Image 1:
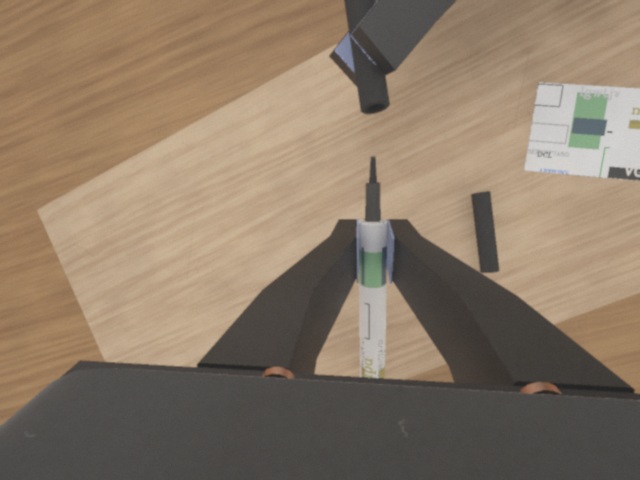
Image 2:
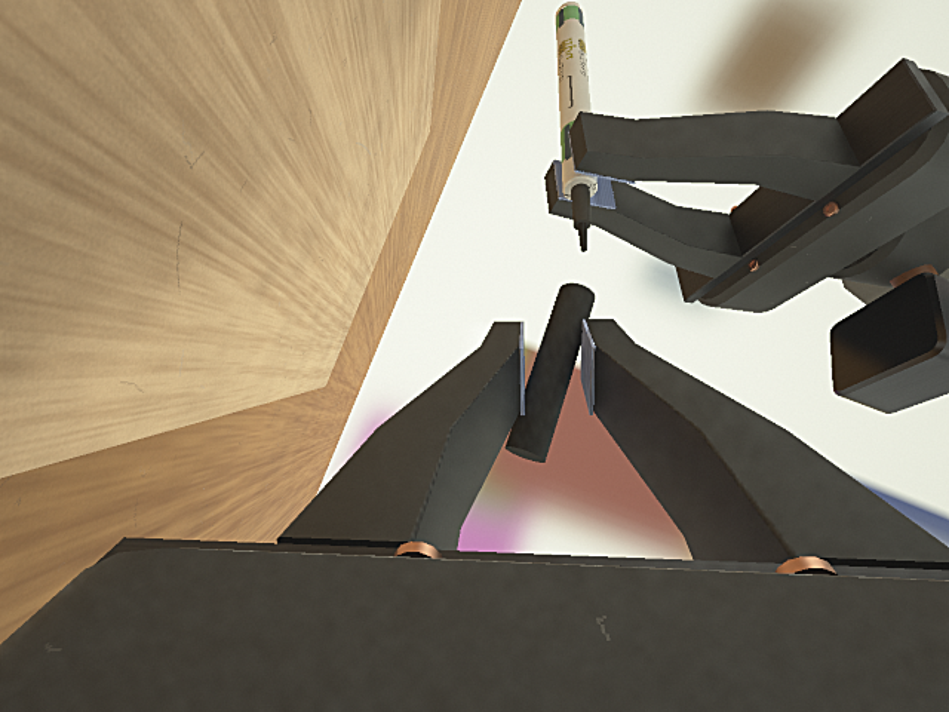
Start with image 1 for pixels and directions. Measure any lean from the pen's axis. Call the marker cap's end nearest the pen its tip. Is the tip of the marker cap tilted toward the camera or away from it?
toward
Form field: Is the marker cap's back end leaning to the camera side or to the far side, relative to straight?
The back end leans 16° to the far side.
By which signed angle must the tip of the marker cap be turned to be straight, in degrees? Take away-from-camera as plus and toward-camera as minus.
+16°
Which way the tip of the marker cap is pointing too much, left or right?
It points too much to the right.
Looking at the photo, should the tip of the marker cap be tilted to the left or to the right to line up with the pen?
To the left.
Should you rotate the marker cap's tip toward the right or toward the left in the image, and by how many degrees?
Toward the left, 9°
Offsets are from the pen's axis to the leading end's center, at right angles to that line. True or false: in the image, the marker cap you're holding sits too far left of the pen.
False
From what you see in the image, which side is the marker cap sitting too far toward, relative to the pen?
The right
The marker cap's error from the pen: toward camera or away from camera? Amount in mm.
Away from camera, 4 mm.
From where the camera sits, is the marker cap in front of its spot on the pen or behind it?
behind
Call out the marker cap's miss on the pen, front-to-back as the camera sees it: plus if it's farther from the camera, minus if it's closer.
+4 mm
